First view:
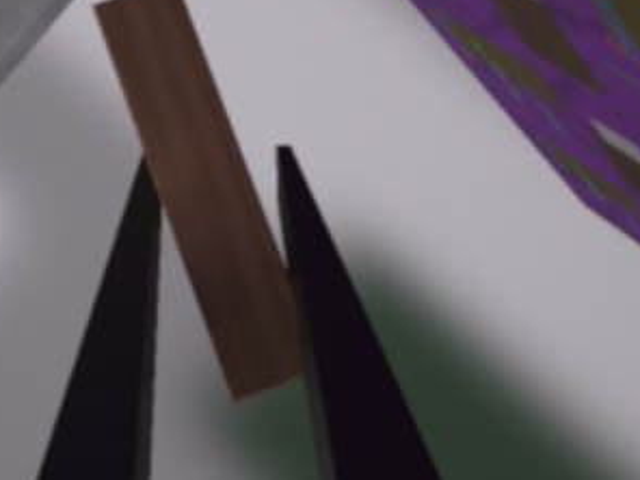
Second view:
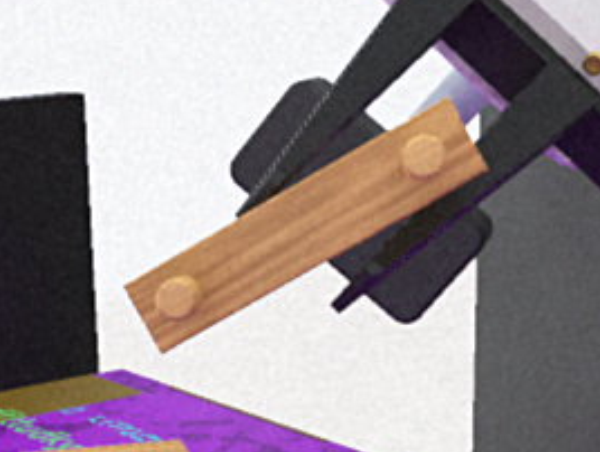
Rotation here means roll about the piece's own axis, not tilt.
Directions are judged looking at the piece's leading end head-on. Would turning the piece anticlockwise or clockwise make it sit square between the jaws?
Anticlockwise

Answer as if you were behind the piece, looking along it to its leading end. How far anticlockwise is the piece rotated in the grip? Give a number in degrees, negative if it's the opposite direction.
17

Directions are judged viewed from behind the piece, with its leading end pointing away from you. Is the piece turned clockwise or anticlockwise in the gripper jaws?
Anticlockwise
